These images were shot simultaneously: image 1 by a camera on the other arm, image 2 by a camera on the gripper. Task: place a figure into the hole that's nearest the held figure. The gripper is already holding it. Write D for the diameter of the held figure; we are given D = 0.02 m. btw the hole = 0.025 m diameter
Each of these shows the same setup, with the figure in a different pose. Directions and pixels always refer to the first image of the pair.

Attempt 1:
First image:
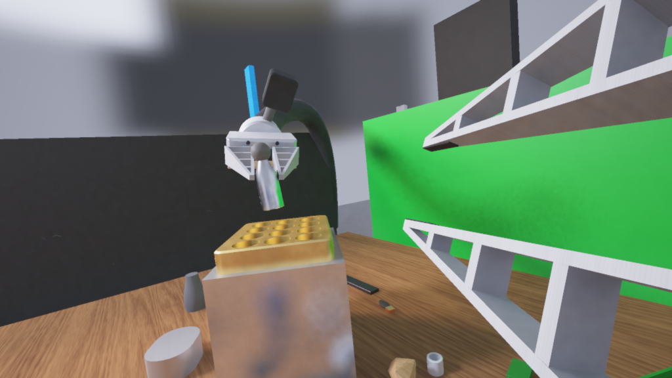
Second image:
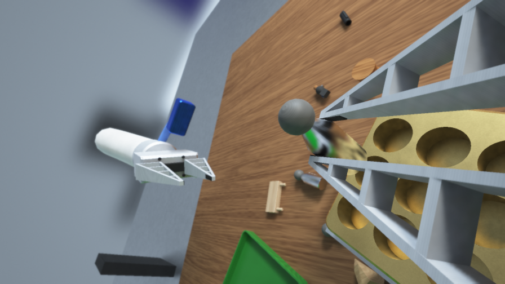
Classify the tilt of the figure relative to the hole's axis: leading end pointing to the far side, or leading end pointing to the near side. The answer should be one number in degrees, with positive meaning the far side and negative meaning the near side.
0

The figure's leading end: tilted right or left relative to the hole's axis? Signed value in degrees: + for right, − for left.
+6

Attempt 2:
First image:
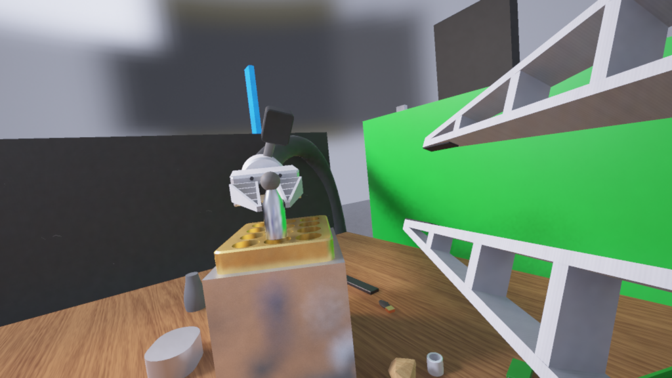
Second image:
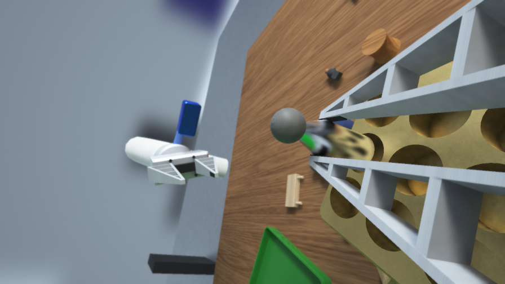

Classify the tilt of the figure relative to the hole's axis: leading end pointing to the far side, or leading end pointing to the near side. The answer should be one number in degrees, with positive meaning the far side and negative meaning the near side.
0

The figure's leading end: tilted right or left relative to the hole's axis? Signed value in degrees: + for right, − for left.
0

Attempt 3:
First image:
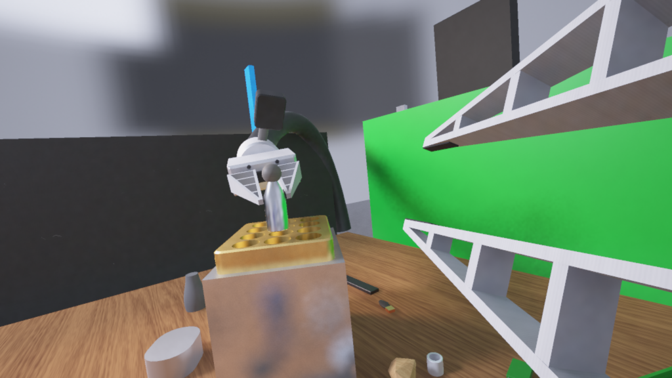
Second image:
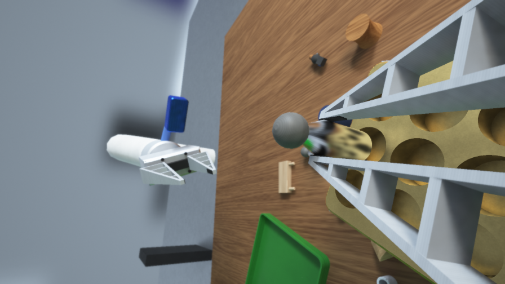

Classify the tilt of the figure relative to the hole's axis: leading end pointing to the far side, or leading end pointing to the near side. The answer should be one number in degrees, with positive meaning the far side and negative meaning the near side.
0

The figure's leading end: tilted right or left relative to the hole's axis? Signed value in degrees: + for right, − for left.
0

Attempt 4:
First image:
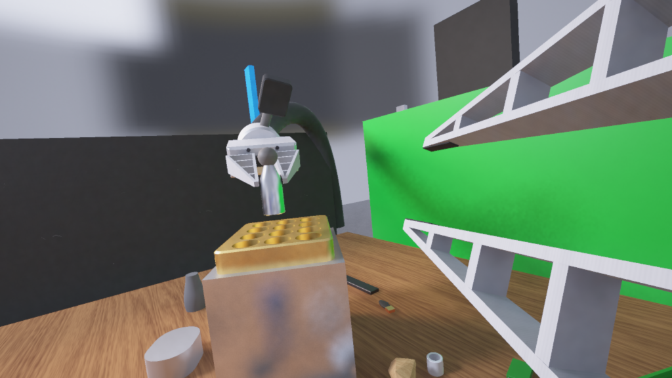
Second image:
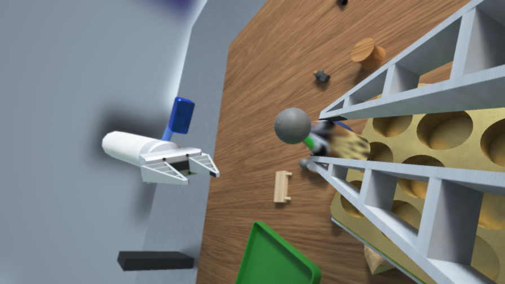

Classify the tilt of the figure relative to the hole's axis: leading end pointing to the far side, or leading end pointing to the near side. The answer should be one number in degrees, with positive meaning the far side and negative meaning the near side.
0

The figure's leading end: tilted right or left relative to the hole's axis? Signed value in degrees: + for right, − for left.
0

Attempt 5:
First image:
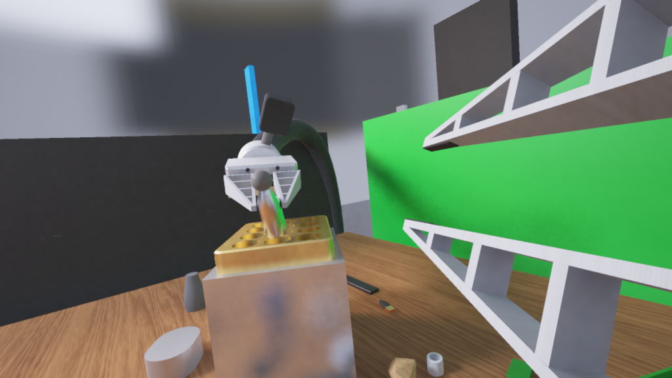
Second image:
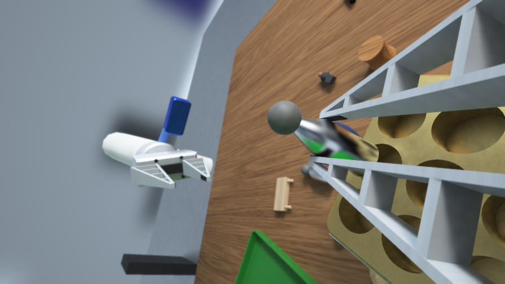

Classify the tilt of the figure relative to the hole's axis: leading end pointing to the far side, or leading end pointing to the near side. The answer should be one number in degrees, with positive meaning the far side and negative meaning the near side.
+19

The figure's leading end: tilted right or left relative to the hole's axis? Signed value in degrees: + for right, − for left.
+8
